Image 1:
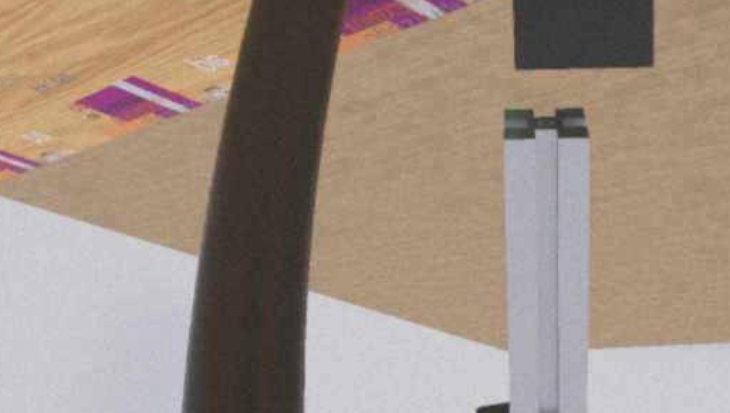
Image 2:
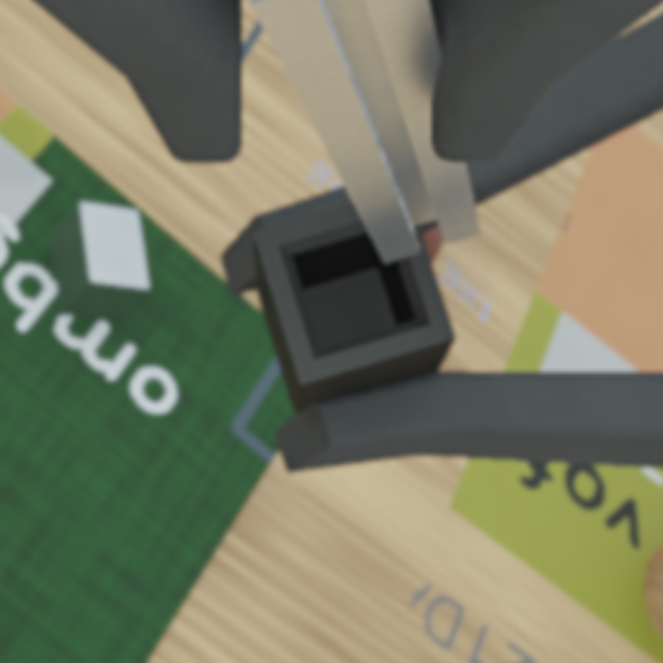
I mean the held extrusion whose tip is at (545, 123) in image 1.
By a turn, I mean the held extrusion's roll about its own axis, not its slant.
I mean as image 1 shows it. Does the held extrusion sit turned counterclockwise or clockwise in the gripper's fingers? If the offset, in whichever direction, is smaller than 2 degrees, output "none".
Clockwise
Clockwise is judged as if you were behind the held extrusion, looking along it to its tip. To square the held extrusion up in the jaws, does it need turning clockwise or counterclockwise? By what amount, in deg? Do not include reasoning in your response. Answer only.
15 degrees clockwise
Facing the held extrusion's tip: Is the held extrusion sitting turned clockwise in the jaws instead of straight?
Yes
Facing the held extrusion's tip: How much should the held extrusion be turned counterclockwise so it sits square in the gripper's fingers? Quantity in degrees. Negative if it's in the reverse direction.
15
